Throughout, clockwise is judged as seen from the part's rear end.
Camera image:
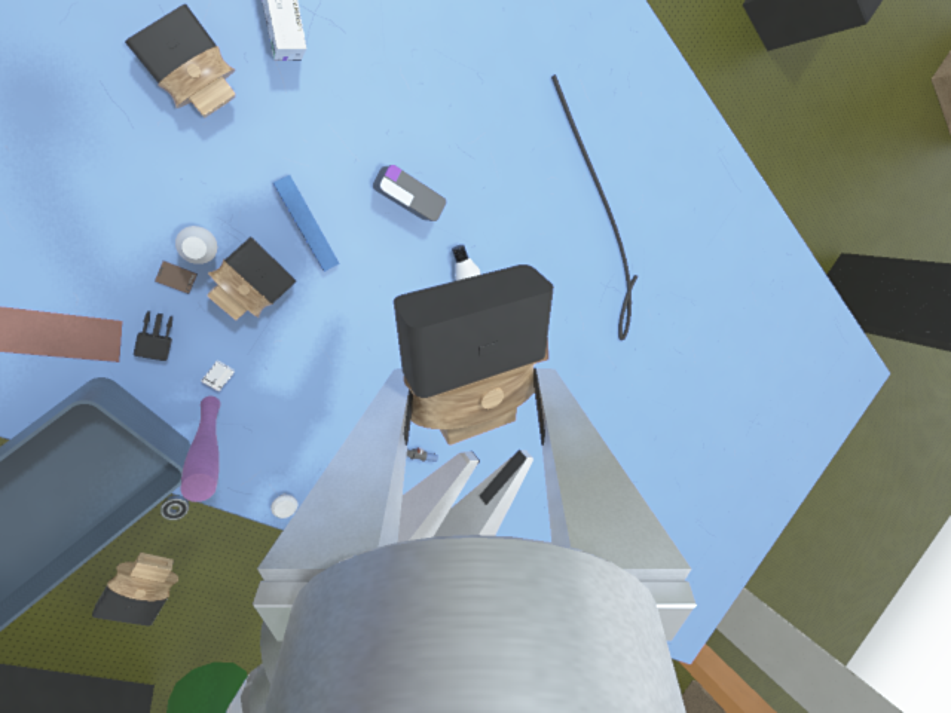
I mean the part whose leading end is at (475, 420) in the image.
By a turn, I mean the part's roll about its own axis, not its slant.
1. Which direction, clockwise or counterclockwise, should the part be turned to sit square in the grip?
Clockwise
